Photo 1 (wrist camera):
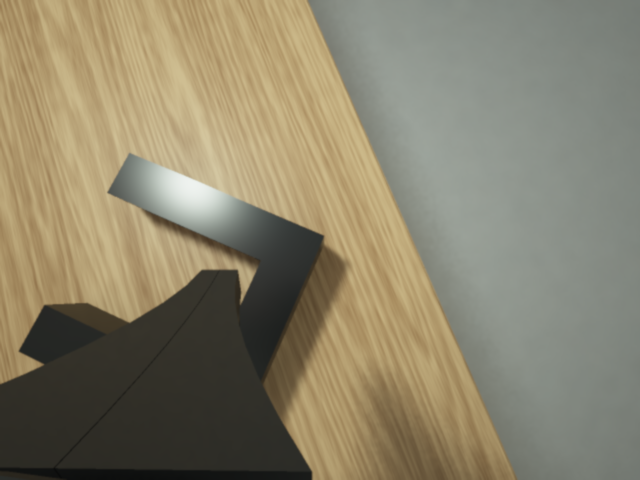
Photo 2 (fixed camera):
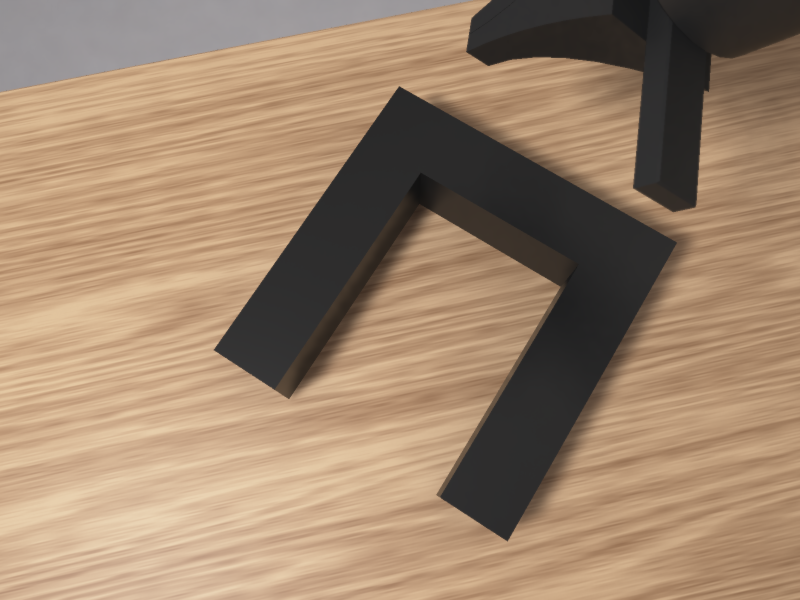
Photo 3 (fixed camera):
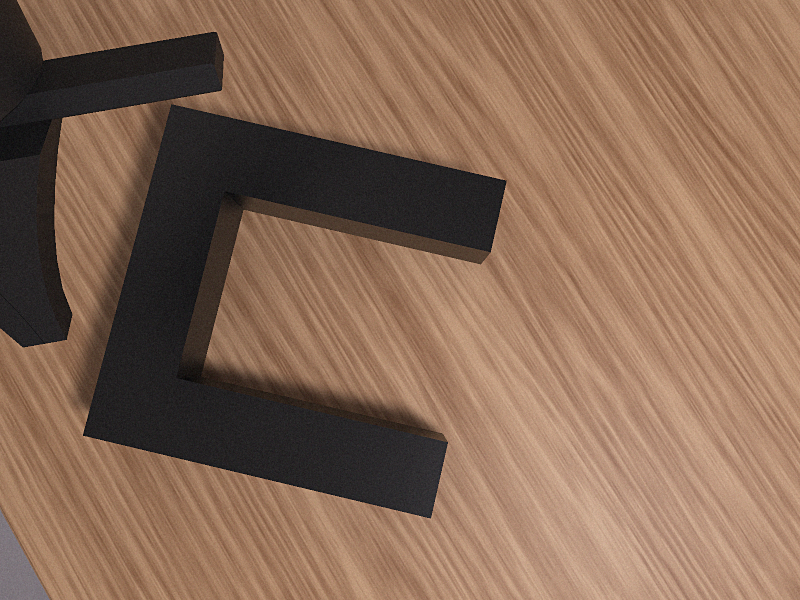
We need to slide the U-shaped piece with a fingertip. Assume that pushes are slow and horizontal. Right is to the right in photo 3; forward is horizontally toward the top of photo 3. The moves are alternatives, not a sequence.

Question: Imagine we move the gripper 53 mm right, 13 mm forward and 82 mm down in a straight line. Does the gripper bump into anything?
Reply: No

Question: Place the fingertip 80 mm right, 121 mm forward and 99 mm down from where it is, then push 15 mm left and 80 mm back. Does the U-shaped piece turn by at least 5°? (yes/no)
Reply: yes

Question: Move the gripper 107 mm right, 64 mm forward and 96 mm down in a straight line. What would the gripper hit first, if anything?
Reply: The U-shaped piece

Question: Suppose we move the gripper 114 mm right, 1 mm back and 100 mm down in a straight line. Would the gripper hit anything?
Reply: No.

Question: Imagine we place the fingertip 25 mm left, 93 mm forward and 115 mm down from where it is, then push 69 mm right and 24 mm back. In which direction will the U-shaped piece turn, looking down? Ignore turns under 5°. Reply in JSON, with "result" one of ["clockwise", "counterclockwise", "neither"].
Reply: {"result": "clockwise"}

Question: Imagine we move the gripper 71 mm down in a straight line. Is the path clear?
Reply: Yes
